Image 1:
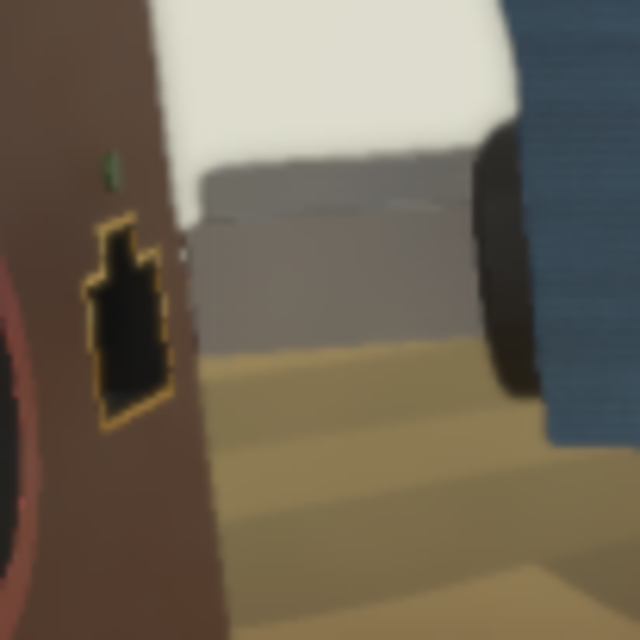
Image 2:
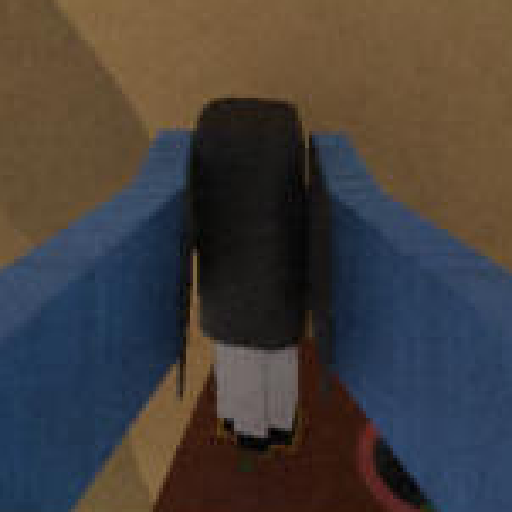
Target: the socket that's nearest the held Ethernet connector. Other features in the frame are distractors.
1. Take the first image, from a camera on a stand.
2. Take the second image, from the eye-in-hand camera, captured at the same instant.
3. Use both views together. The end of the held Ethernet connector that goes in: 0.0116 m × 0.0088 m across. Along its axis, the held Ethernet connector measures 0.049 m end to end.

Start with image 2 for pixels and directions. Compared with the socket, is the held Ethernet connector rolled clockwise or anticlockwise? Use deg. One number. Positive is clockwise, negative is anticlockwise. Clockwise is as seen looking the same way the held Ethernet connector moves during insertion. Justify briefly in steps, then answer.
Across its tip, its midline runs from (223, 401) to (294, 415)
Matched to the socket, that would run from (223, 401) to (294, 415)
So it's rolled about 0°
Final answer: 0
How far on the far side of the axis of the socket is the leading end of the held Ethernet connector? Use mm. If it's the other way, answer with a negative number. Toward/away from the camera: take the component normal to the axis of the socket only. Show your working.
Image 2: tip at (258, 408), socket at (260, 423)
Image 1: tip at (216, 276), socket at (129, 338)
Let g be the gap along the axis, d the offset away from image 2's camera, and s the offset to the right in image 2
s ≈ -0.2 mm
In image 2 it looks 1.9 mm out along the axis: 0.74 g + 0.67 d = 1.9
In image 1 it looks -2.7 mm across the axis (down is positive): 0.93 d + 0.37 s = -2.7
Solving: g = 5.1 mm, d = -2.8 mm
Final answer: -2.8
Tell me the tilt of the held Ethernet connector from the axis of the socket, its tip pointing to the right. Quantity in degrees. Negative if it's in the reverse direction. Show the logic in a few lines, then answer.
Tip at (258, 408)
30 mm back along its center line: (252, 228)
If it were straight, that would be at (257, 231)
The difference has a component of 5.4 px to the left
At about 6.44 px/mm, that's 5.4 / 6.44 = 0.8 mm
Its rear end leans asin(0.8 / 30) = 2° that way, so its tip points to the right
Final answer: +2
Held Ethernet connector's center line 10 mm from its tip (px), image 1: (411, 262)
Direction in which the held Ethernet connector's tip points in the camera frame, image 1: [-0.99, 0.07, 0.12]
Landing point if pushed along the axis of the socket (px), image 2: (259, 437)
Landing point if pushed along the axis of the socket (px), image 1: (119, 284)
